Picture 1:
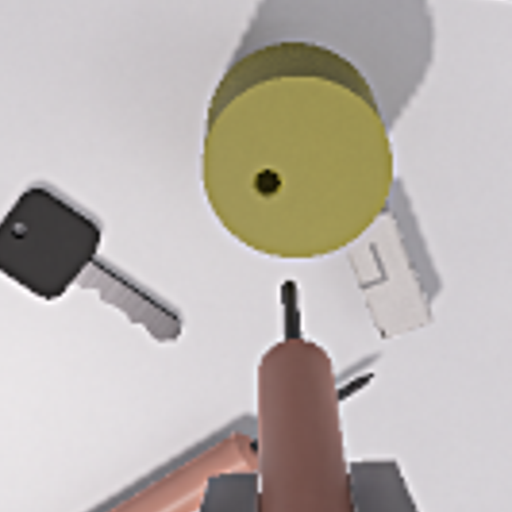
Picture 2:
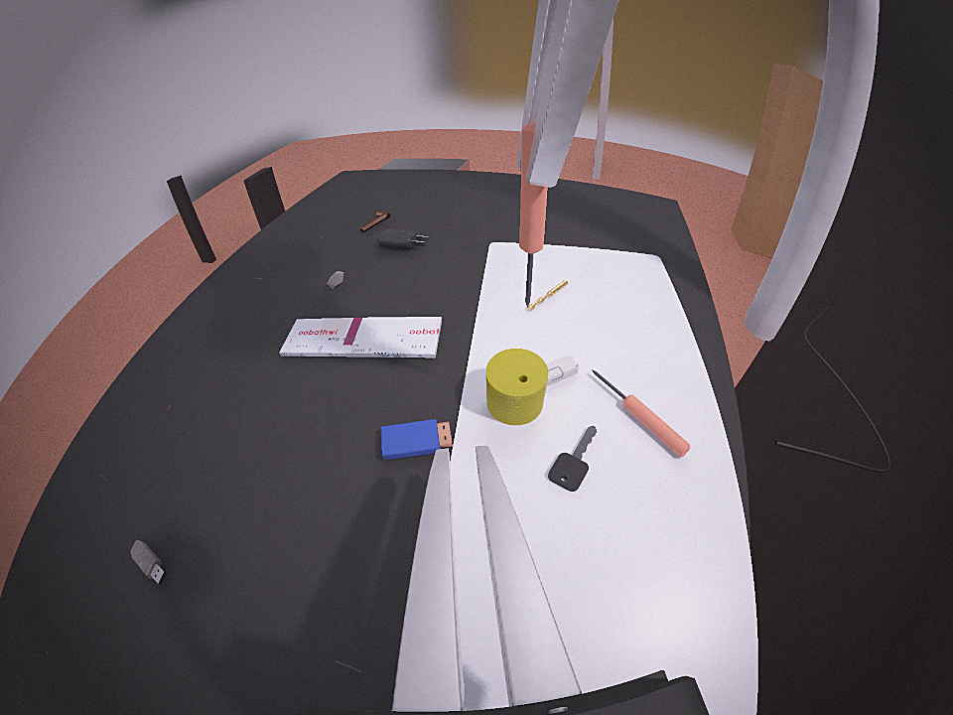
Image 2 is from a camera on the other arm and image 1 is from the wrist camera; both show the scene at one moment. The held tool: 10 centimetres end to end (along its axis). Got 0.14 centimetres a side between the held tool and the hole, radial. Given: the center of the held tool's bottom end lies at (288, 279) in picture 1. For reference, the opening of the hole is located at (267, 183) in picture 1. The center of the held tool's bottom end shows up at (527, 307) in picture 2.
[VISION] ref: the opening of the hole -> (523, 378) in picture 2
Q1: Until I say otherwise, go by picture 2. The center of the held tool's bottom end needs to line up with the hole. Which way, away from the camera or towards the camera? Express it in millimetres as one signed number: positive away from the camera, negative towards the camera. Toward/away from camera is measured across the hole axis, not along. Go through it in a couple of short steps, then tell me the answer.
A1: Picture 2: tip at (527, 307), hole at (523, 378)
Picture 1: tip at (288, 279), hole at (267, 183)
Let g be the gap along the axis, d the offset away from picture 2's camera, and s the offset to the right in picture 2
s ≈ -1.0 mm
In picture 2 it looks 39.5 mm out along the axis: 0.63 g + 0.77 d = 39.5
In picture 1 it looks 3.0 mm across the axis (right is positive): 0.97 d - 0.23 s = 3.0
Solving: g = 59.2 mm, d = 2.9 mm
=> -2.9
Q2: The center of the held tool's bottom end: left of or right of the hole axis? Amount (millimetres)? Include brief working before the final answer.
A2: Tip at (527, 307), hole at (523, 378)
Gap along the axis ≈ 58.9 mm
Pushed straight in, it lands at (522, 374)
Its miss has a component of 1.5 px left
Scale that way ≈ 1.49 px/mm
Offset = 1.5 / 1.49 = 1.0 mm
=> left, 1.0 mm
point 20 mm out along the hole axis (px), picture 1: (268, 212)
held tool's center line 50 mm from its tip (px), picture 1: (297, 404)
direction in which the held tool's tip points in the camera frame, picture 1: [-0.07, -0.26, 0.96]
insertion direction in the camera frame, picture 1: [-0.07, -0.26, 0.96]
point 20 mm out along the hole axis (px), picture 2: (525, 358)
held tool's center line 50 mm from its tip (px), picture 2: (532, 227)
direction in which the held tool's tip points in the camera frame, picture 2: [0.04, 0.67, 0.74]
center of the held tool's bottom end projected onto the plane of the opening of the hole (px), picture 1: (281, 181)
